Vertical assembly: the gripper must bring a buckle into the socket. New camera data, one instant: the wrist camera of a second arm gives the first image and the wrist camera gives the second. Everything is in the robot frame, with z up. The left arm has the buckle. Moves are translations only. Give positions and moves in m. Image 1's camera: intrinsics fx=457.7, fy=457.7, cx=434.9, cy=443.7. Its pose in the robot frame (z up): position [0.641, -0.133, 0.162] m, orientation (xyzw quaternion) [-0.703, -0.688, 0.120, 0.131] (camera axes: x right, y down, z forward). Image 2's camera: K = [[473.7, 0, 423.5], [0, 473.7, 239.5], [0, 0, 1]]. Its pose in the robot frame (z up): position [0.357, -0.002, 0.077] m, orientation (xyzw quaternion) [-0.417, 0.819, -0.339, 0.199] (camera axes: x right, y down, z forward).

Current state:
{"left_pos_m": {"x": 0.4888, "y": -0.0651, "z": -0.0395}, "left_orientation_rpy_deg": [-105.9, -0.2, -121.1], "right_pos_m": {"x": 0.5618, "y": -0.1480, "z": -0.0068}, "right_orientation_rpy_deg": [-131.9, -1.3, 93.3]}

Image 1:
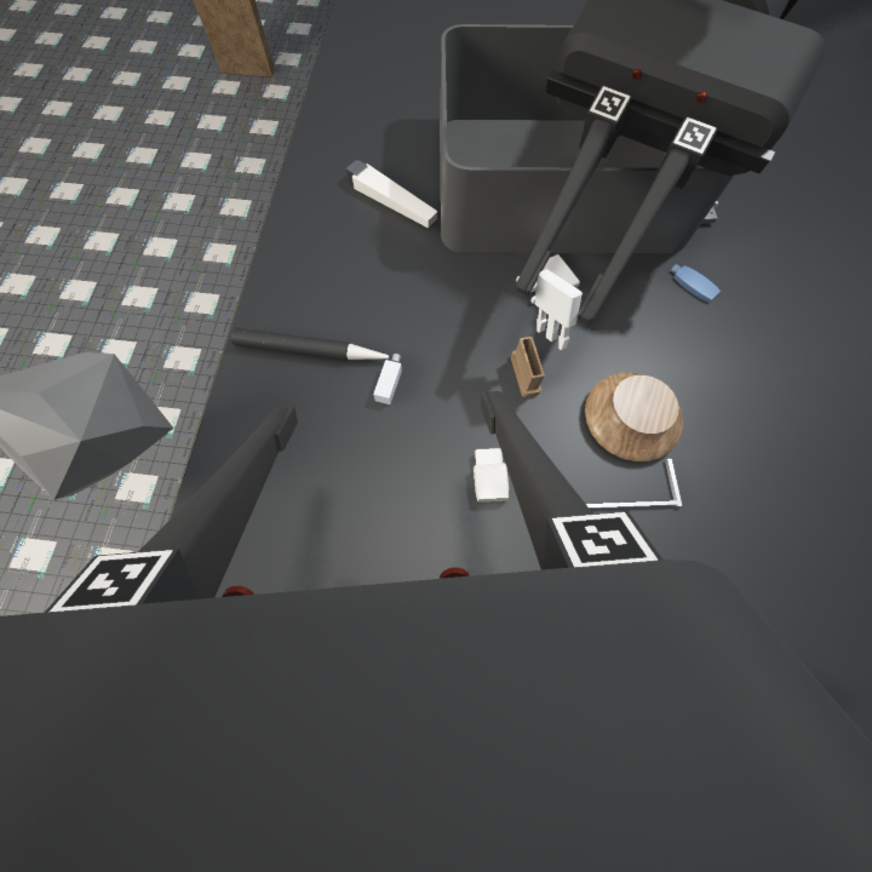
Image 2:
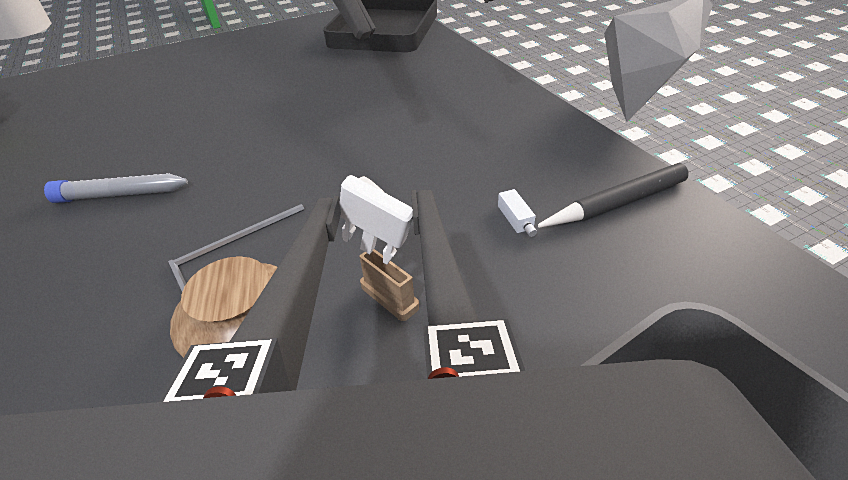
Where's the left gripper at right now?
{"x": 0.4888, "y": -0.0651, "z": -0.0395}

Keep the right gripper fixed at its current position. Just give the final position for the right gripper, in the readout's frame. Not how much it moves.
{"x": 0.5618, "y": -0.1480, "z": -0.0068}

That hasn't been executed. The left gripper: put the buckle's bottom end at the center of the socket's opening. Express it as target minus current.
{"x": 0.0014, "y": -0.0078, "z": -0.0173}
